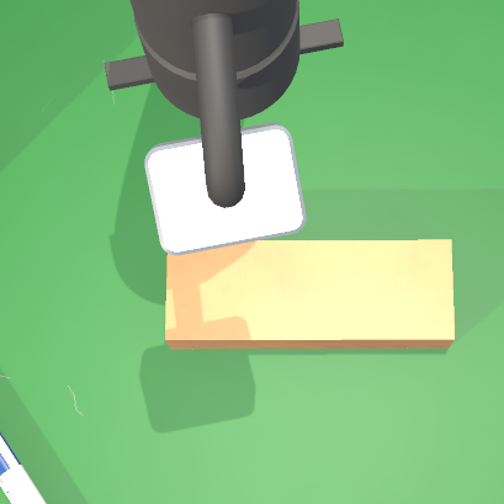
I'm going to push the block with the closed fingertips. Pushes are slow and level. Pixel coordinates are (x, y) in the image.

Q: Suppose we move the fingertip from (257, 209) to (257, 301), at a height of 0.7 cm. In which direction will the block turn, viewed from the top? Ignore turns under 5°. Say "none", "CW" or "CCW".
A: CCW
